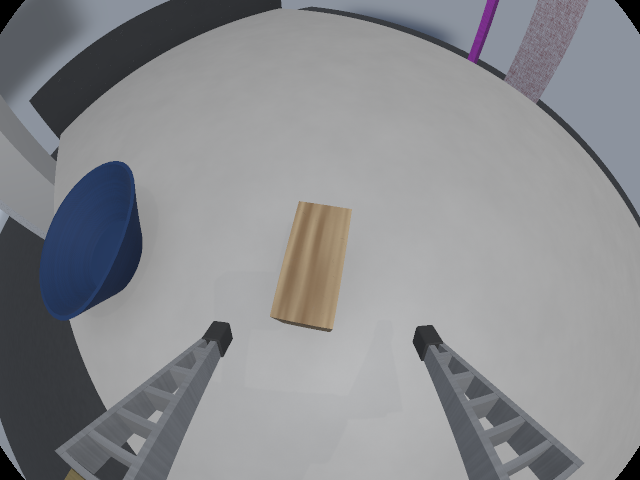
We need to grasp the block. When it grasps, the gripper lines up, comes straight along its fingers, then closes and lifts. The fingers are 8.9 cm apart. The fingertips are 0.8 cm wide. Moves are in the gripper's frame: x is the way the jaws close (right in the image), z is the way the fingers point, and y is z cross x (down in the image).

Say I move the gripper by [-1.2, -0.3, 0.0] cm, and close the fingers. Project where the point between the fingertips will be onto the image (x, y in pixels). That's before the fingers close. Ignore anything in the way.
[297, 331]

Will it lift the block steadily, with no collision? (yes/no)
no
